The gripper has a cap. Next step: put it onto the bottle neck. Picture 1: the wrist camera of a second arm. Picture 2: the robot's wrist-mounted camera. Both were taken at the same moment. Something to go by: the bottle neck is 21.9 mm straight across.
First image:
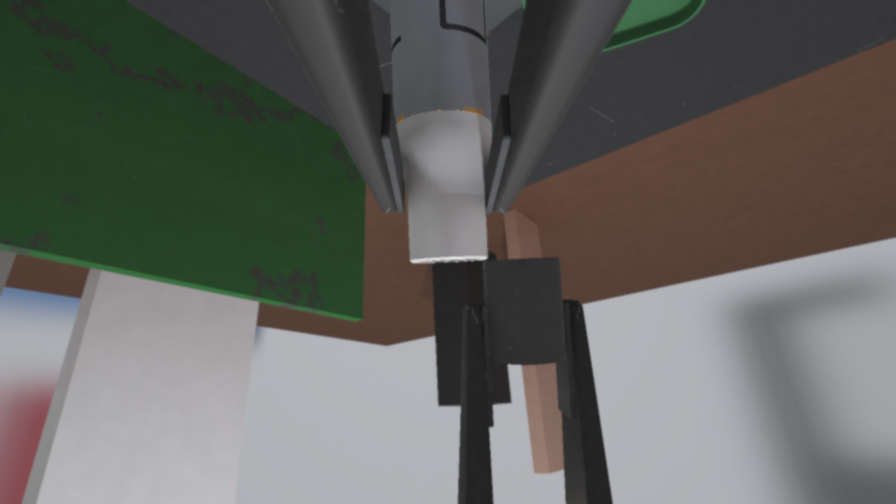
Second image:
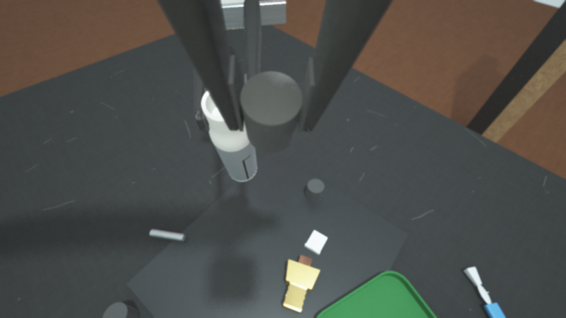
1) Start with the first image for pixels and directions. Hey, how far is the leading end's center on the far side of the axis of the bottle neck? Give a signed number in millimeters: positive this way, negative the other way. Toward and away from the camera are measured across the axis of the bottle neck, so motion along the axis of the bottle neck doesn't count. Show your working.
The first image: leading end at (520, 259), bottle neck at (449, 260)
The second image: leading end at (270, 130), bottle neck at (222, 102)
Let g be the gap along the axis, d the offset away from the first image's camera, and s the offset to the right in the first image
s ≈ 21.7 mm
In the first image it looks 0.8 mm out along the axis: 1.0 g + 0.04 d = 0.8
In the second image it looks -19.7 mm out along the axis: 0.53 g - 0.84 d - 0.09 s = -19.7
Solving: g = 0.0 mm, d = 21.1 mm
Answer: 21.1
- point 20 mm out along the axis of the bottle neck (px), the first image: (452, 331)
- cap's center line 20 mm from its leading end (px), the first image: (524, 321)
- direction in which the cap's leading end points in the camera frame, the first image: [-0.04, -1.00, 0.06]
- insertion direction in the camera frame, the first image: [-0.04, -1.00, 0.06]
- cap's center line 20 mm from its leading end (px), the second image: (271, 111)
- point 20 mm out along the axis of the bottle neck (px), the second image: (215, 79)
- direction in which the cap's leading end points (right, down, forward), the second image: [-0.05, 0.32, 0.94]
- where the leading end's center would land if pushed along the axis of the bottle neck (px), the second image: (270, 130)
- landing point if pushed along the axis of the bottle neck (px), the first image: (520, 259)
